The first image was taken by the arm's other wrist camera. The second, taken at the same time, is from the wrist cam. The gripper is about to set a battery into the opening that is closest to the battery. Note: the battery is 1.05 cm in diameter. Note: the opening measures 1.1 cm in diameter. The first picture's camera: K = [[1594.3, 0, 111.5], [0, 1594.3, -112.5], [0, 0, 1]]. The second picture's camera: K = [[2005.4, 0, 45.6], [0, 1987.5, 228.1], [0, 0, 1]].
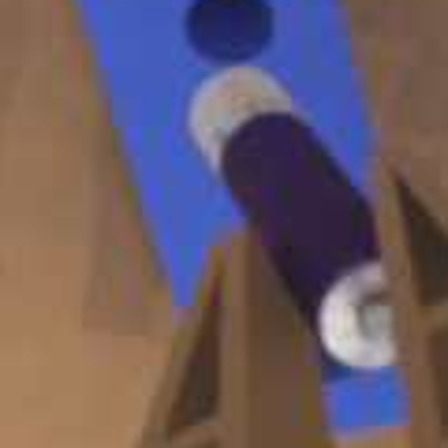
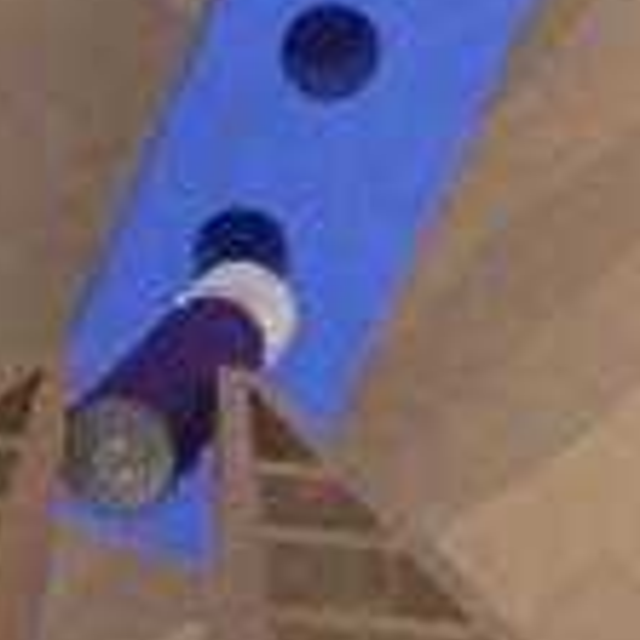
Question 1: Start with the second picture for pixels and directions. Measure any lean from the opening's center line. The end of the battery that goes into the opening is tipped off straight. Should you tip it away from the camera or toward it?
toward
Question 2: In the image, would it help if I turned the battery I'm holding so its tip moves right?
No
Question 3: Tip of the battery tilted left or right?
Right
